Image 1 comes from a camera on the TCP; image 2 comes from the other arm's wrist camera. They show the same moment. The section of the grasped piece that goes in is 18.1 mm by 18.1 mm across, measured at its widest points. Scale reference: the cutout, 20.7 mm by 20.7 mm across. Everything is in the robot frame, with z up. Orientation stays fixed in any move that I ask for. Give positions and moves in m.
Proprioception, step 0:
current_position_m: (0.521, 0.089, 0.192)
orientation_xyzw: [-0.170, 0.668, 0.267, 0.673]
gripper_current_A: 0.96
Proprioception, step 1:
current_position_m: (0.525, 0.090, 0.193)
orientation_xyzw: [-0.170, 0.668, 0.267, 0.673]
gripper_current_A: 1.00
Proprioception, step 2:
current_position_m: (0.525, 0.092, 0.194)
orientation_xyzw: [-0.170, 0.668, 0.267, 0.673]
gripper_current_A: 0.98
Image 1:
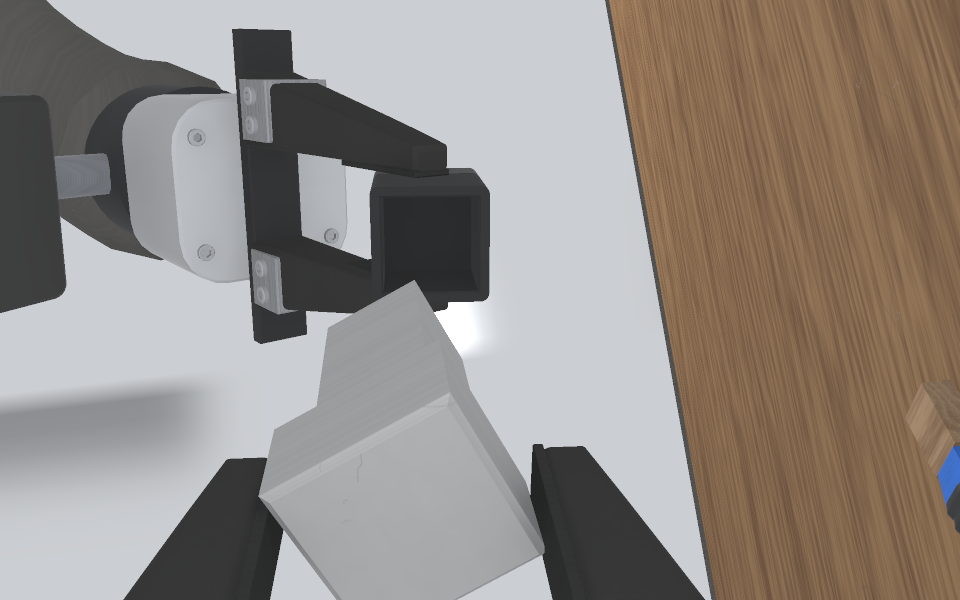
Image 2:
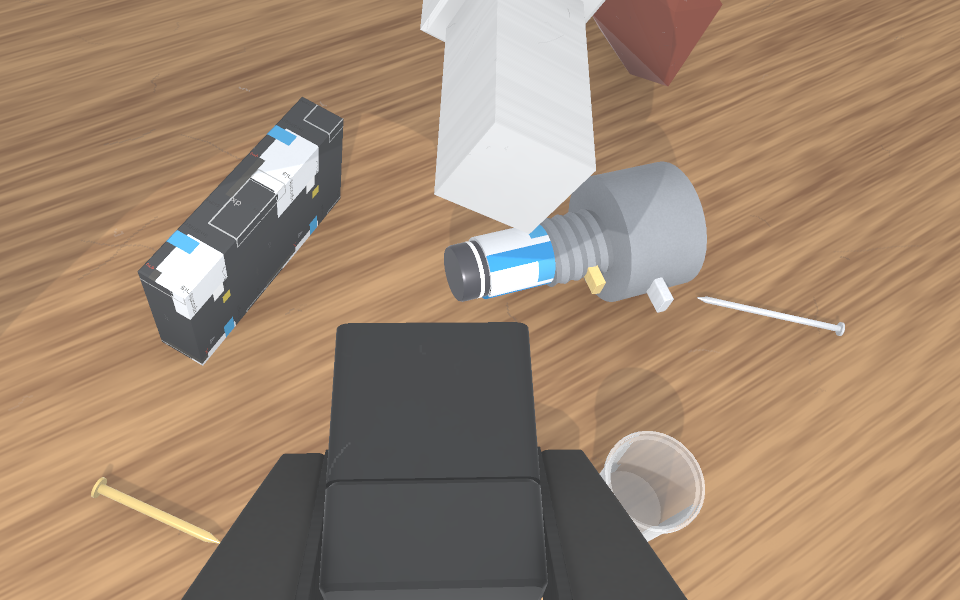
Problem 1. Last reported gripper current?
0.98 A
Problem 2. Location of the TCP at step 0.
(0.521, 0.089, 0.192)
